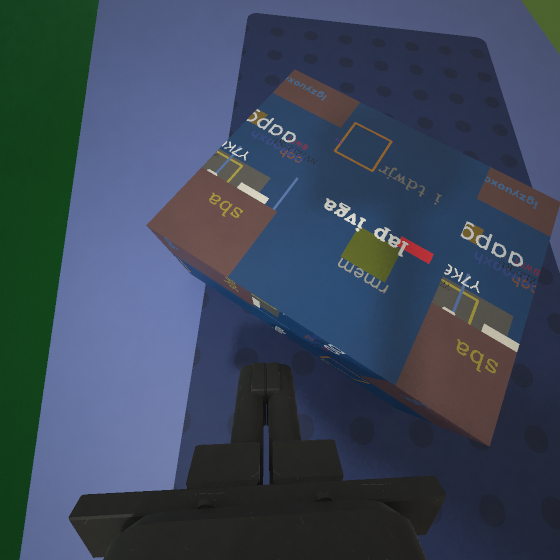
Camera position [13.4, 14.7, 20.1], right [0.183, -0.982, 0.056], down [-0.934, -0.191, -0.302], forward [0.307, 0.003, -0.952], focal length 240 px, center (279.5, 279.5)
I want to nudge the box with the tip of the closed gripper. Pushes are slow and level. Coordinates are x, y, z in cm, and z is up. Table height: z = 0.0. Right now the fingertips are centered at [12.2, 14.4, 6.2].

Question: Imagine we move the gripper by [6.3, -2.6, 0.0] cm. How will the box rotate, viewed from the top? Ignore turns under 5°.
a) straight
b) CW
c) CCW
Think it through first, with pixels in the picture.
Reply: The push goes from [265, 379] to [327, 279].
In the picture, it goes mostly up.
The center of mass is at [346, 243]. Projected to the push's height, it's at [356, 229].
The push's line passes through the center of mass.
Pushing up, through the center of mass, slides it with almost no turn.
Answer: a
